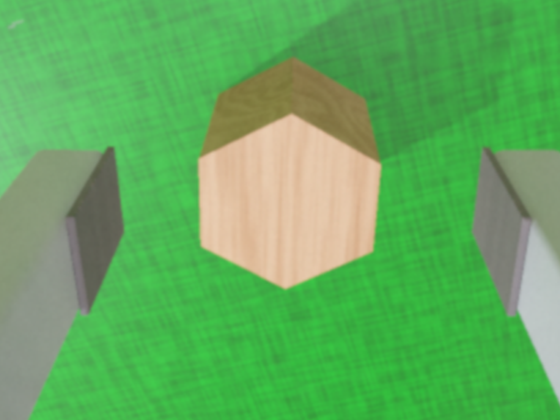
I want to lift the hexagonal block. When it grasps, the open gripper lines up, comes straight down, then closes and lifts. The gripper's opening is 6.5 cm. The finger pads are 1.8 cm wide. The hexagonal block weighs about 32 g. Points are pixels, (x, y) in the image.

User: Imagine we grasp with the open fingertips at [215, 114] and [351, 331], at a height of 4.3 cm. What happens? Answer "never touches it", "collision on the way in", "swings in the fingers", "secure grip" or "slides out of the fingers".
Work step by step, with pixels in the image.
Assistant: Way in: clear.
Between the pads: nothing. They close 0.7 cm short of it.
Answer: never touches it
